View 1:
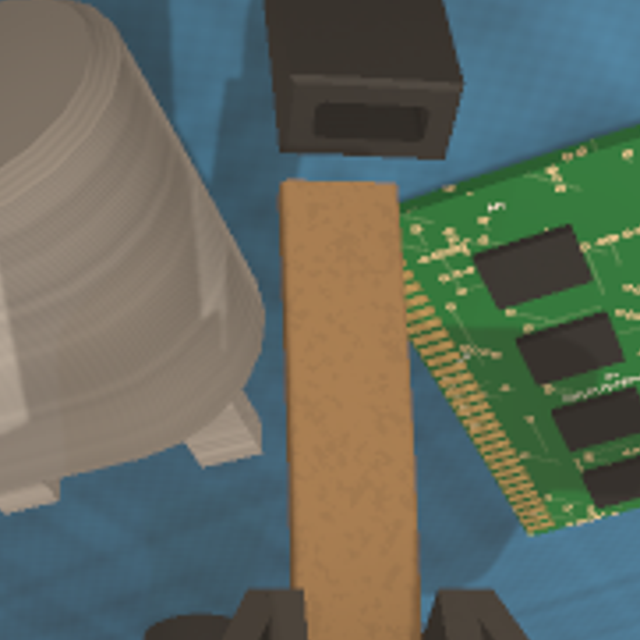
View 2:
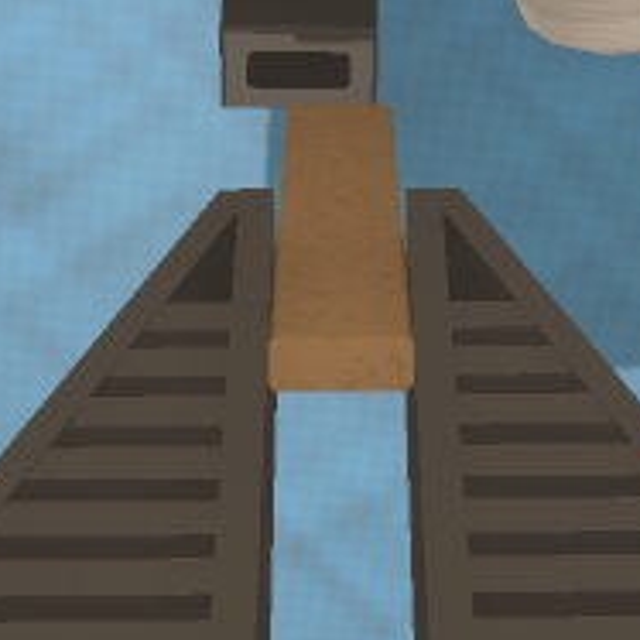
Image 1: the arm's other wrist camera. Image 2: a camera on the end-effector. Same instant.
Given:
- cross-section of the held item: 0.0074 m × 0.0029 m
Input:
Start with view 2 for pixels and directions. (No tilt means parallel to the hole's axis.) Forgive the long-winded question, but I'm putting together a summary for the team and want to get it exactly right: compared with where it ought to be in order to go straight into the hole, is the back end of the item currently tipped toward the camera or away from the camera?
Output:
Toward
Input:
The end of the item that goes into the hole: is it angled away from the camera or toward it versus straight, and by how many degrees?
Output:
Away from the camera, 19°
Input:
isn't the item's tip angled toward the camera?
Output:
no
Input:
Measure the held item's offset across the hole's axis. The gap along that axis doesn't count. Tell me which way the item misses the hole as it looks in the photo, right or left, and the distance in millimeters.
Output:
Right, 2.9 millimeters
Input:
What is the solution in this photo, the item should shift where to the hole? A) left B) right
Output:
A
